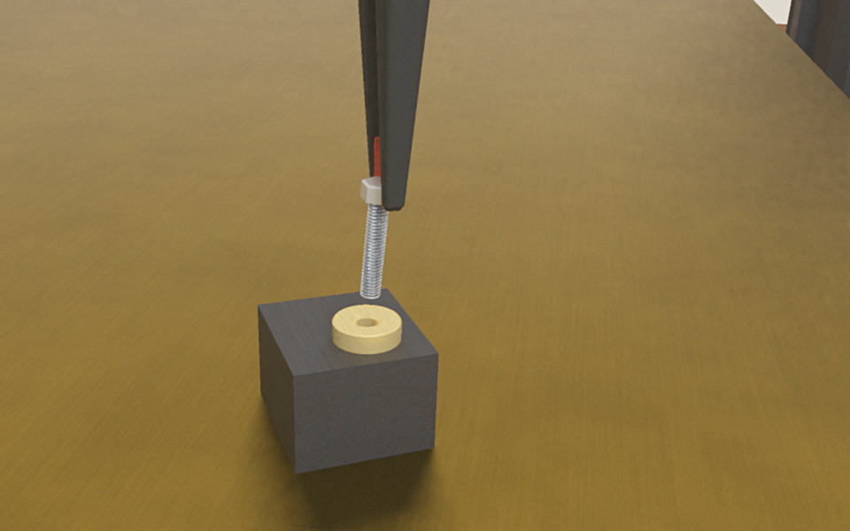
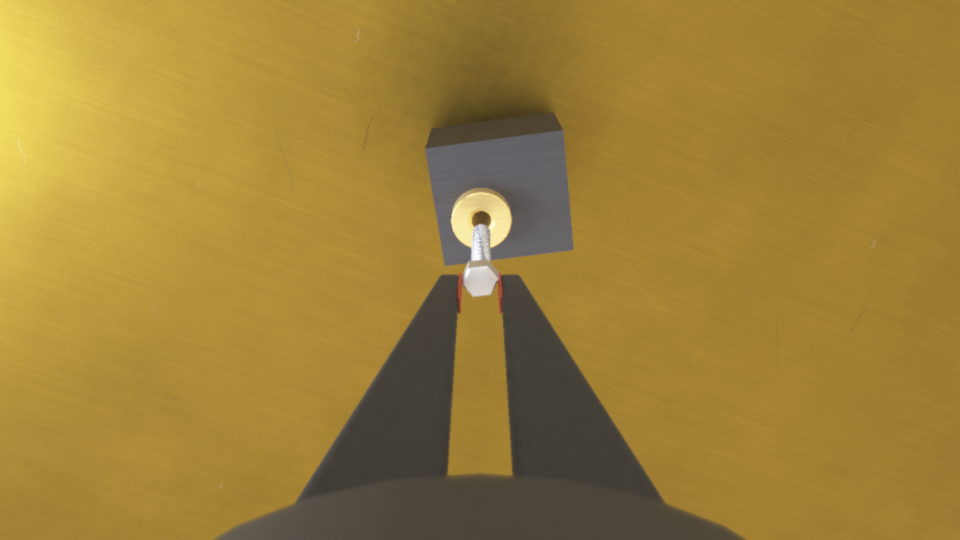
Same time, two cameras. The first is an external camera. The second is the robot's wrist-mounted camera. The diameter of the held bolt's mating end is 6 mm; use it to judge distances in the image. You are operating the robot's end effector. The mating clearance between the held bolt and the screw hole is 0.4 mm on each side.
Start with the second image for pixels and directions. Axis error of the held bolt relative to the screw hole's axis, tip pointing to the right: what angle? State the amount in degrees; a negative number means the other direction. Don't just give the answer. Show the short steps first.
Tip at (481,232)
30 mm back along its center line: (480,275)
If it were straight, that would be at (481,268)
The difference has a component of 1.7 px to the left
At about 3.5 px/mm, that's 1.7 / 3.5 = 0.5 mm
Its back end leans asin(0.5 / 30) = 1° that way, so its tip points to the right
Answer: +1

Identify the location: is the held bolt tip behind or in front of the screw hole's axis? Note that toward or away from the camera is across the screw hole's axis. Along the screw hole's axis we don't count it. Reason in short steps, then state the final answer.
The second image: tip at (481,232), screw hole at (481,221)
The first image: tip at (370,294), screw hole at (366,319)
Let g be the gap along the axis, d the offset away from the second image's camera, and s the offset to the right in the second image
s ≈ 0.0 mm
In the second image it looks 3.4 mm out along the axis: 0.33 g + 0.94 d = 3.4
In the first image it looks 7.2 mm out along the axis: 0.89 g + 0.09 d + 0.45 s = 7.2
Solving: g = 8.0 mm, d = 0.8 mm
Answer: Behind

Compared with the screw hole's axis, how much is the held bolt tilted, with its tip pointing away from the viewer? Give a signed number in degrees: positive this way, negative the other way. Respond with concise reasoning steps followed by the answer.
If it were straight, the held bolt would be seen about 20° from end-on
It's seen about 24° from end-on
Its back end leans 24 - 20 = 4° away from the viewer, so its tip points toward the viewer
Answer: -4

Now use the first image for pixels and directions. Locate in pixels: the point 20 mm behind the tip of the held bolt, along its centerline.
(376,230)

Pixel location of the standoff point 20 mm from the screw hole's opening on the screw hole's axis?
(367,256)

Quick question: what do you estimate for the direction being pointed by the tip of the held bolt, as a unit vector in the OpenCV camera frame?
[-0.11, 0.91, 0.40]

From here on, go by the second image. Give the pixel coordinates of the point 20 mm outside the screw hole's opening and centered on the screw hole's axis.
(481,243)

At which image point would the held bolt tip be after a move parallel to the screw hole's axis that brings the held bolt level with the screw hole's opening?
(481,224)

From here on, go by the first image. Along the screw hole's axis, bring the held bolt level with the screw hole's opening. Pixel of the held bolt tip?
(369,319)
